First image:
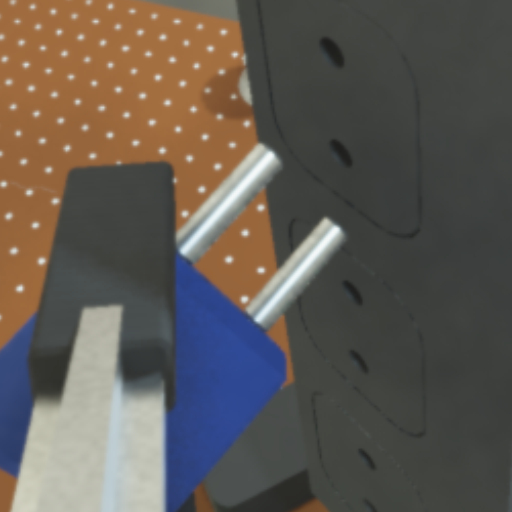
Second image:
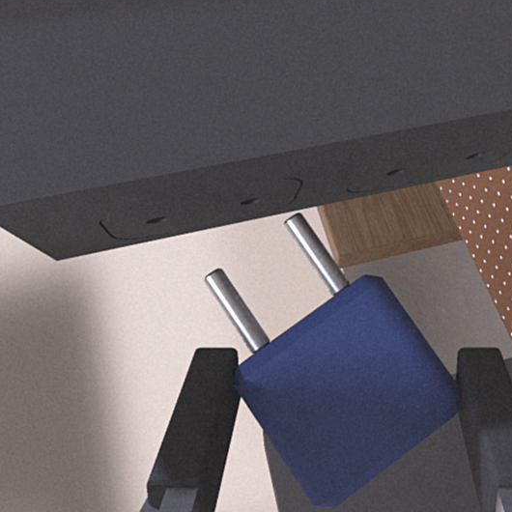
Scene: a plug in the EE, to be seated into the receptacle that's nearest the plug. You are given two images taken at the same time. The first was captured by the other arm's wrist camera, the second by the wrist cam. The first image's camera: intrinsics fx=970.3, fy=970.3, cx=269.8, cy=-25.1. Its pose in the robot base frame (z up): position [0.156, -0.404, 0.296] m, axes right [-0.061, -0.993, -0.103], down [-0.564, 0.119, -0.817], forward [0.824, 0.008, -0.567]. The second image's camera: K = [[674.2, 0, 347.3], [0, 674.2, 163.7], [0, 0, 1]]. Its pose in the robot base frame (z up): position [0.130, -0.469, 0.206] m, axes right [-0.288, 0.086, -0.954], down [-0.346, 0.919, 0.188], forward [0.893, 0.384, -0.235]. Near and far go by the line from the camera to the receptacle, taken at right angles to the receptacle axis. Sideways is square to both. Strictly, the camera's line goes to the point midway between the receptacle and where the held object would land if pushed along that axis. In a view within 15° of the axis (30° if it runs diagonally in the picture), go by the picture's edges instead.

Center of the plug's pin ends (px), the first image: x=307, y=190
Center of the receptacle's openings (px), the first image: x=336, y=105
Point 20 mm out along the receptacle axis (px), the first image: x=224, y=182
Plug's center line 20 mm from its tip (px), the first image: x=206, y=303
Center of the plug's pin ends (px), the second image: x=251, y=244
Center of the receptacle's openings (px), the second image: x=205, y=210
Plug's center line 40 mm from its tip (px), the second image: x=368, y=416
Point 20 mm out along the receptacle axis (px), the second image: x=225, y=308
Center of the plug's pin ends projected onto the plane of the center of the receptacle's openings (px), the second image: x=241, y=199
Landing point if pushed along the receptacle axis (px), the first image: x=355, y=154

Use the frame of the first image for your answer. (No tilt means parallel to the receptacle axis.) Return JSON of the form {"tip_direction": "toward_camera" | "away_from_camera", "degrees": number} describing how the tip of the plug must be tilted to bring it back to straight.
{"tip_direction": "away_from_camera", "degrees": 18}

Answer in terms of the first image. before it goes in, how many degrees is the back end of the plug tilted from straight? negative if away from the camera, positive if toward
-18°

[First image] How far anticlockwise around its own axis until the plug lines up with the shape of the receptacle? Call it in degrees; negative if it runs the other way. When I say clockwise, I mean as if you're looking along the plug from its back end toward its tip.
-10

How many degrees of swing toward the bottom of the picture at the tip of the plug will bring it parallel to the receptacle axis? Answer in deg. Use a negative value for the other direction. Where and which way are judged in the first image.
+13

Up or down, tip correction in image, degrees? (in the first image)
Down 13°

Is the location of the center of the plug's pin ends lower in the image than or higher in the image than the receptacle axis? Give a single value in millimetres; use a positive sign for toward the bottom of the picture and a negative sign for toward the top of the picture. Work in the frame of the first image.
+7

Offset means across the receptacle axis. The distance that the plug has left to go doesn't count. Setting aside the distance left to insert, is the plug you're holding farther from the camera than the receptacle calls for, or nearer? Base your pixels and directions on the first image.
Farther

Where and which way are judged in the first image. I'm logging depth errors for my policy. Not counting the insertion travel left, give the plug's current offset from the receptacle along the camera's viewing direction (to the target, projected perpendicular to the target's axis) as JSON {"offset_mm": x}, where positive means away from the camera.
{"offset_mm": 4}

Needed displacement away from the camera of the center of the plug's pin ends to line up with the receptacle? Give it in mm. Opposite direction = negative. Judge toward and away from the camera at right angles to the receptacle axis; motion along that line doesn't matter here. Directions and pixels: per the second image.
+3
